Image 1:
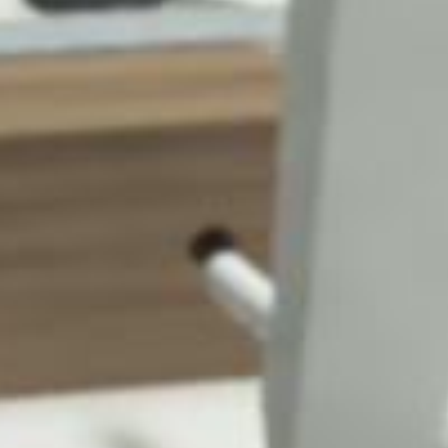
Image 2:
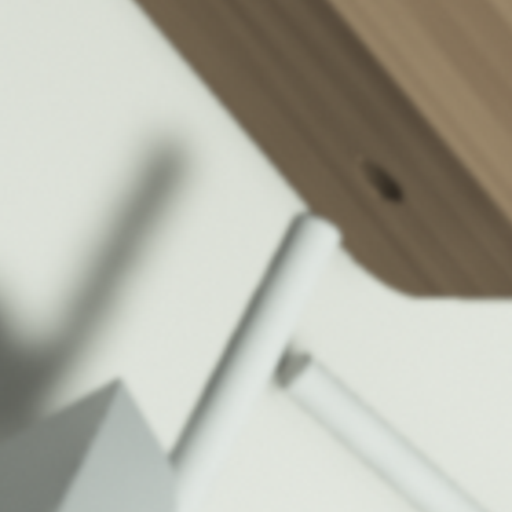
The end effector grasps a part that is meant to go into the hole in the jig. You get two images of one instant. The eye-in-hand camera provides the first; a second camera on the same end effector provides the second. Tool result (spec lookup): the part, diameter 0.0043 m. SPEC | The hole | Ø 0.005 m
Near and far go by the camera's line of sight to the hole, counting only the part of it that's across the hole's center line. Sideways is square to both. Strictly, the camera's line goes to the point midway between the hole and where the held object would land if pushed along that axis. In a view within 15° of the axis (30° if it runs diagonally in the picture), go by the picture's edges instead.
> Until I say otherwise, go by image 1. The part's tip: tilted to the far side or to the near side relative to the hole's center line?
Near side
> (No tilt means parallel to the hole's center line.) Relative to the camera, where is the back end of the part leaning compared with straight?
Away from the camera
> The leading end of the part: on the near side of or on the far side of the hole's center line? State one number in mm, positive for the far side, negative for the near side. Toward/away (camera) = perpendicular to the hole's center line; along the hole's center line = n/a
-2.6
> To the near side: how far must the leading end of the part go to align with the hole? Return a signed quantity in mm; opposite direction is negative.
-2.6
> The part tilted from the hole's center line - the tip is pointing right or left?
Left
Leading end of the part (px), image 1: (218, 272)
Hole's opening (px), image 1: (212, 248)
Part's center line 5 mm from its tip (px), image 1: (249, 297)
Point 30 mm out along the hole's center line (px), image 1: (322, 414)
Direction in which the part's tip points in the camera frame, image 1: [-0.44, -0.52, 0.74]
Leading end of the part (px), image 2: (318, 223)
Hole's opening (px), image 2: (380, 182)
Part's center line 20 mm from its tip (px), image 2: (205, 442)
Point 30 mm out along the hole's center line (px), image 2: (144, 440)
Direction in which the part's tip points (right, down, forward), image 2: [0.48, -0.80, 0.35]
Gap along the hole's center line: 7.6 mm
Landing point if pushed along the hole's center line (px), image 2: (374, 162)
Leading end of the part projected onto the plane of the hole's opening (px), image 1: (194, 234)
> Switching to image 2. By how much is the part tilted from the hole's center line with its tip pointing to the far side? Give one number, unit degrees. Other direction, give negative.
-6
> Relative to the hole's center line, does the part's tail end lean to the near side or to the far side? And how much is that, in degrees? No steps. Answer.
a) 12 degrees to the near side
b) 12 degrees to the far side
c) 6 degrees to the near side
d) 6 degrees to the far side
d
